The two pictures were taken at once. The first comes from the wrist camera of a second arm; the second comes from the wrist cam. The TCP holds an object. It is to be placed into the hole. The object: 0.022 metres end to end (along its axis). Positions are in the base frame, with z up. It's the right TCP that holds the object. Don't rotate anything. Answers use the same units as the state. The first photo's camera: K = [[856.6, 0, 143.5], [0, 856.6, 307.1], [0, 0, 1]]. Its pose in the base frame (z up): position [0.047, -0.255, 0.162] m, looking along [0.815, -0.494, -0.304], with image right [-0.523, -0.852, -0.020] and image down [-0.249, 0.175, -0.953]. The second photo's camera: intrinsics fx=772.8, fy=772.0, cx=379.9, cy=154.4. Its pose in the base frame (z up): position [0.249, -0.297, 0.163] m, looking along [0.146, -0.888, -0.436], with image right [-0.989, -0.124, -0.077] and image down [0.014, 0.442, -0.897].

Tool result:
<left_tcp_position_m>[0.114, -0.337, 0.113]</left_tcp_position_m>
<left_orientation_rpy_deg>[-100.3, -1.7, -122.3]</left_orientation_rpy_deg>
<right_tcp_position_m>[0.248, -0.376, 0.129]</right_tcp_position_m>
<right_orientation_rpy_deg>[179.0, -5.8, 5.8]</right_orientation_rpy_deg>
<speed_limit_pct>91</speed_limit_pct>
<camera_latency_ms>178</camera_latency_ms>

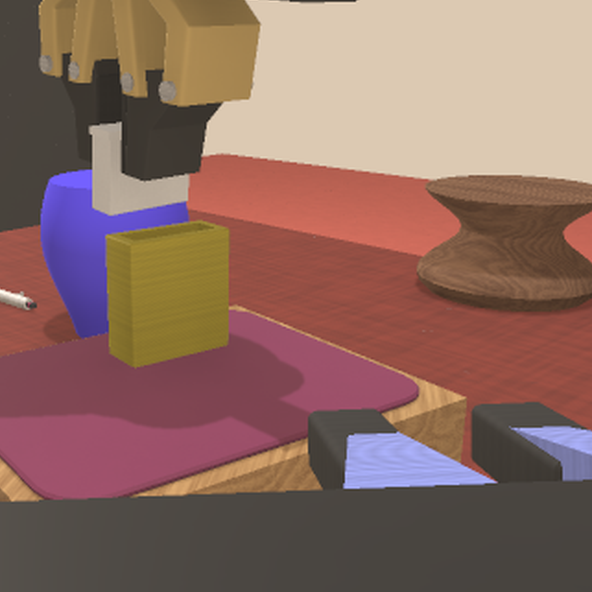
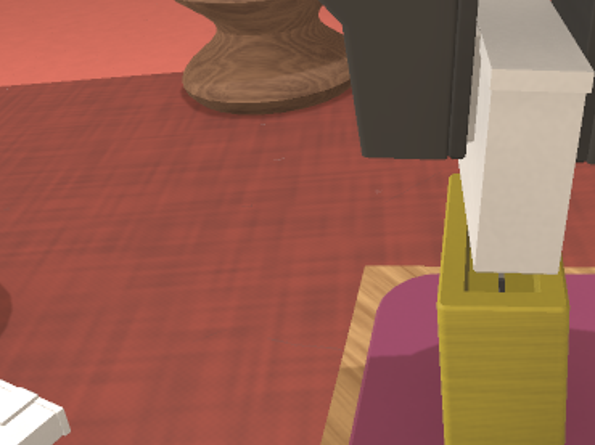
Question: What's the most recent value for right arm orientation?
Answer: [179.0, -5.8, 5.8]
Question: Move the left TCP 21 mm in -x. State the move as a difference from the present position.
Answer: [-0.021, 0.000, 0.000]
